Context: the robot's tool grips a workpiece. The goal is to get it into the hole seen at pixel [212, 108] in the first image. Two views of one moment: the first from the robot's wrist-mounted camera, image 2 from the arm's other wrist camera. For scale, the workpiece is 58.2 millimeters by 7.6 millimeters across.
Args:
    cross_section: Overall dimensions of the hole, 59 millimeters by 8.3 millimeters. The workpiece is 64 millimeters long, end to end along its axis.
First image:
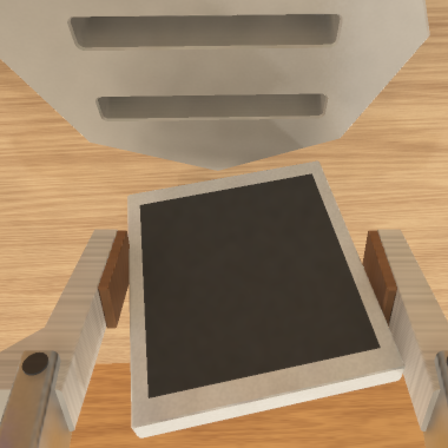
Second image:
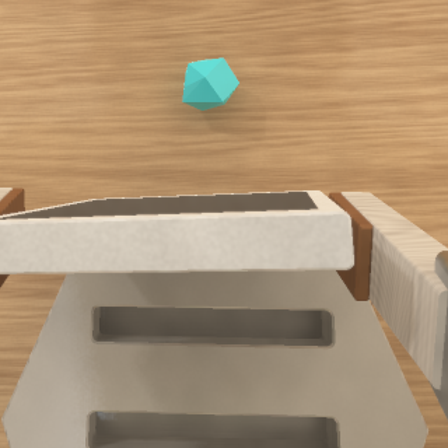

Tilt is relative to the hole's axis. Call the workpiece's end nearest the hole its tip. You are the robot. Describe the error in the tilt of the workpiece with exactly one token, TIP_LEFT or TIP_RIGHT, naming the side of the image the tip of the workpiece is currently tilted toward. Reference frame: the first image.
TIP_LEFT

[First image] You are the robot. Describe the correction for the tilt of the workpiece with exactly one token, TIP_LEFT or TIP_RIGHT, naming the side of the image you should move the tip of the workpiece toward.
TIP_RIGHT

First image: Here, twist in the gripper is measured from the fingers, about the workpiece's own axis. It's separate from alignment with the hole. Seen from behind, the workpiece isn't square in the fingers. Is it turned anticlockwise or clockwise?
anticlockwise

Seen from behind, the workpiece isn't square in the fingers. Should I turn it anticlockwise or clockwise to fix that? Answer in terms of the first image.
clockwise

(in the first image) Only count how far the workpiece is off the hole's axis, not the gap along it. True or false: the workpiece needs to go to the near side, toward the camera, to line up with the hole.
True

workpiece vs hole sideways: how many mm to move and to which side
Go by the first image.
4 mm, left

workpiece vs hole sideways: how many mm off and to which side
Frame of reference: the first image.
4 mm, right

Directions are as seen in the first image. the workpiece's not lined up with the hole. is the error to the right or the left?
to the right

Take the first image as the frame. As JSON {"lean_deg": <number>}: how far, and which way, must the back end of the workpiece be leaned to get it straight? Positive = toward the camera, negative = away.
{"lean_deg": -9}

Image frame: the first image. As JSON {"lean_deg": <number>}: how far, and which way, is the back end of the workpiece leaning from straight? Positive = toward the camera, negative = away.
{"lean_deg": 9}

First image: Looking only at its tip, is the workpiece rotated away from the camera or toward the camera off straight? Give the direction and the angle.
Away from the camera, 9°

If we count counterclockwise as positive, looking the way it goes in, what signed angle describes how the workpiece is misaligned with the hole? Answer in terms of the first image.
3°
